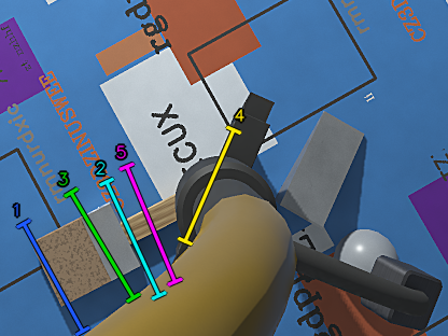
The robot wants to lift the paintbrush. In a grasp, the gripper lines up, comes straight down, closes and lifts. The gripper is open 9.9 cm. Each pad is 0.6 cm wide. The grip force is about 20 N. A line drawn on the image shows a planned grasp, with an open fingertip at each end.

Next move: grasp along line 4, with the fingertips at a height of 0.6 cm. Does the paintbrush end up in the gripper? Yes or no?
No
